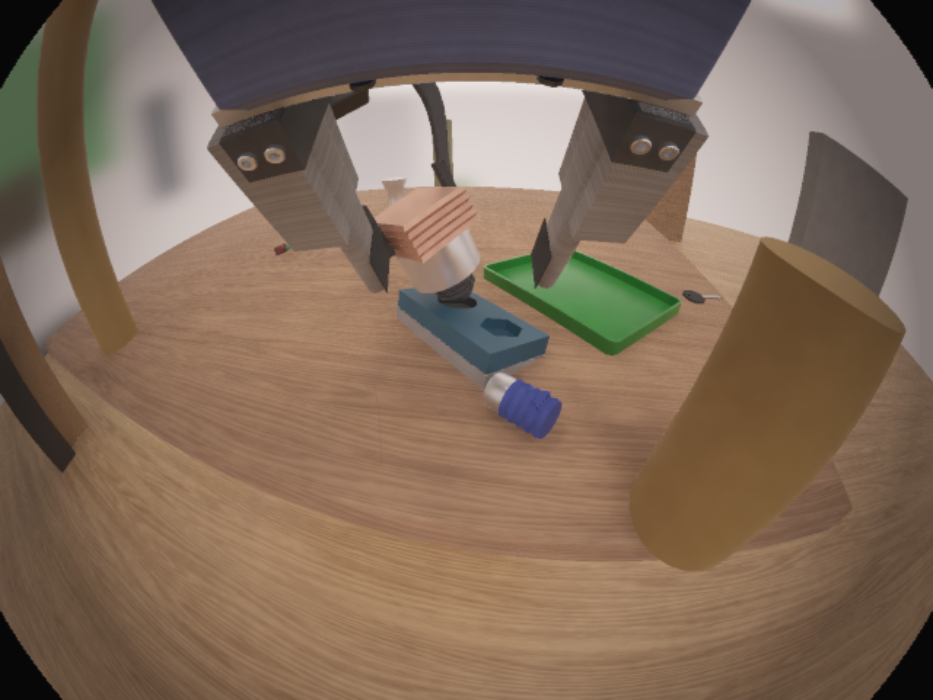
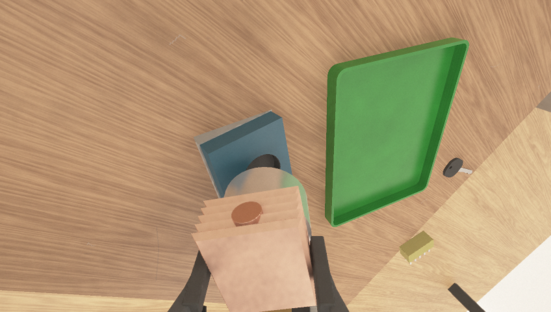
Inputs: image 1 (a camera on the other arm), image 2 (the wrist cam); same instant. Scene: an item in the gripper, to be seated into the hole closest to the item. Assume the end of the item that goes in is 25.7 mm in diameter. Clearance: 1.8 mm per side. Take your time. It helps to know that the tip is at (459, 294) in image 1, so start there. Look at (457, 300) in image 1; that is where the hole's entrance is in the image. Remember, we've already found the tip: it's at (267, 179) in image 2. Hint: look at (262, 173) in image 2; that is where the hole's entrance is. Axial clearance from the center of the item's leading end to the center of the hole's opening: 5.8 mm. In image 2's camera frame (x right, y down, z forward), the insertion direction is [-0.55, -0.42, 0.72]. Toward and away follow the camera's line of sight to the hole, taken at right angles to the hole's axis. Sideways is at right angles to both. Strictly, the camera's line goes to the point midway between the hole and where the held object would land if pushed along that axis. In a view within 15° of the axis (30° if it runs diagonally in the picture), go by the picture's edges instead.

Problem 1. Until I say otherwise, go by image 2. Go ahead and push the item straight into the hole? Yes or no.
No. Swing the item's back end 27 degrees up in the image and 23 degrees farther from the camera, pivoting on its tip. Shift the item 1.6 mm closer to the camera. Then guide it straight in.
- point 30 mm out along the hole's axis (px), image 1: (463, 261)
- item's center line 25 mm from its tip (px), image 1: (445, 267)
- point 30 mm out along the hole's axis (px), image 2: (287, 195)
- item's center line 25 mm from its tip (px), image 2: (265, 203)
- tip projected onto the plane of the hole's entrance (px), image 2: (262, 175)
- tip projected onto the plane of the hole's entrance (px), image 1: (458, 301)
